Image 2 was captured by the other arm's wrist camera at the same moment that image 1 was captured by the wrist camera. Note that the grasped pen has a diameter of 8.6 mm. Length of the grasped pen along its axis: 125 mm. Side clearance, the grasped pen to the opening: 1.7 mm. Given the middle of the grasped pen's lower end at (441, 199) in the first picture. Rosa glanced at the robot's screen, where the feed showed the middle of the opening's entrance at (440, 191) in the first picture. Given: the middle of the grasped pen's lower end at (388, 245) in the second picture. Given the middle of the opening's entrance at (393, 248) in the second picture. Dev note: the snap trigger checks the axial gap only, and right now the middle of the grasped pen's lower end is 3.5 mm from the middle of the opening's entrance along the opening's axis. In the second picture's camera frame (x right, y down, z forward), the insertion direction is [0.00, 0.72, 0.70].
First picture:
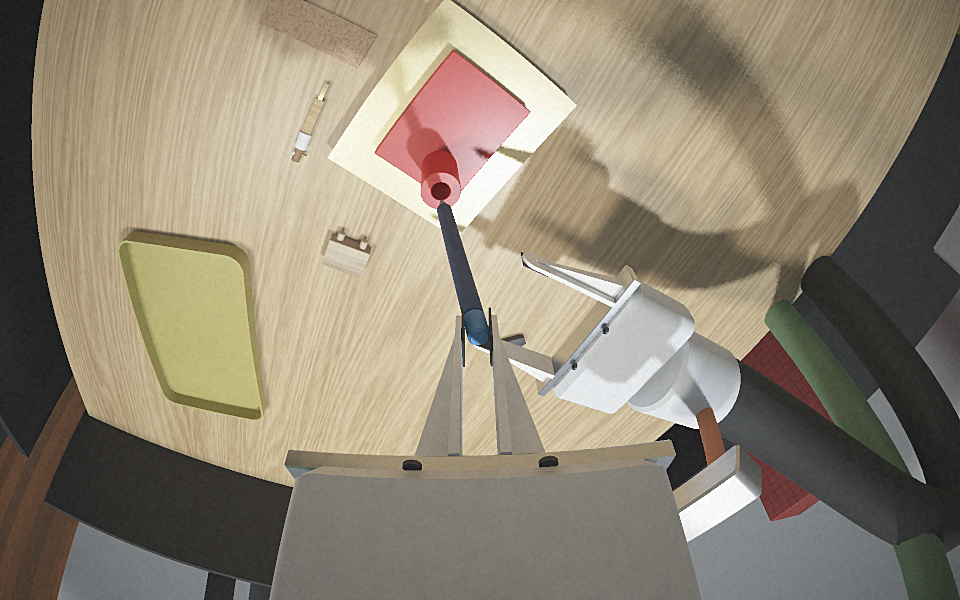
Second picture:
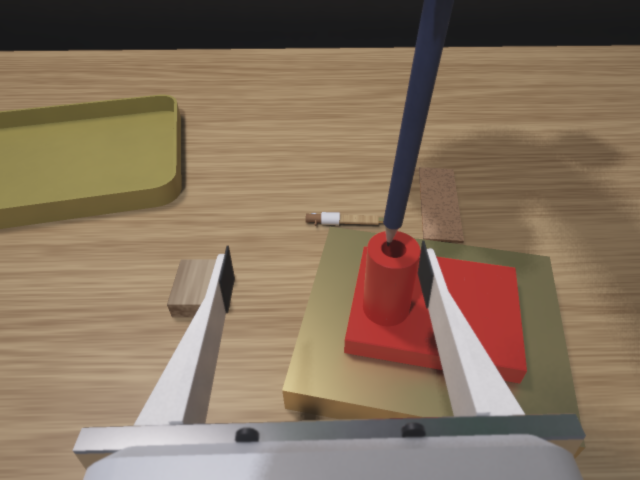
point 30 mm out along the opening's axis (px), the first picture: (442, 212)
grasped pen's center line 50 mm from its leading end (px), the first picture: (451, 237)
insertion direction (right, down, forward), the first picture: [-0.11, -0.61, 0.78]
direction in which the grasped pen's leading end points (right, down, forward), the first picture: [-0.19, -0.60, 0.78]
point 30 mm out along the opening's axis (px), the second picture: (400, 199)
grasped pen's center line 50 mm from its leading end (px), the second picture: (405, 162)
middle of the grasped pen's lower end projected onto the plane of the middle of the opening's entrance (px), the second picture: (387, 250)
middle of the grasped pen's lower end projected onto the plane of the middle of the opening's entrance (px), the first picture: (441, 196)
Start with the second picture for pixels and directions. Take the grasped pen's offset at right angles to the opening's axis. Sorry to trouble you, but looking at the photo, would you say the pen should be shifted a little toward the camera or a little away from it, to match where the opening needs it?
away
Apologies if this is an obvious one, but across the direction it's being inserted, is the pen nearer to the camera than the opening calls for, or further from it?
nearer
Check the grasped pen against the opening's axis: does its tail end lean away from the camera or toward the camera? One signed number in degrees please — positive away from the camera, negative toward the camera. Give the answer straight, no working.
-3.6
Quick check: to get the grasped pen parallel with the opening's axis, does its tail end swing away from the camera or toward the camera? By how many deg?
away, 3.6 deg
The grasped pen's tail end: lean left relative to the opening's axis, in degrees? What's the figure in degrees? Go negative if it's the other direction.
-3.2
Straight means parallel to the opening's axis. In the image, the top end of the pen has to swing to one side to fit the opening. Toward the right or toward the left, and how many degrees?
Toward the left, 3.2°
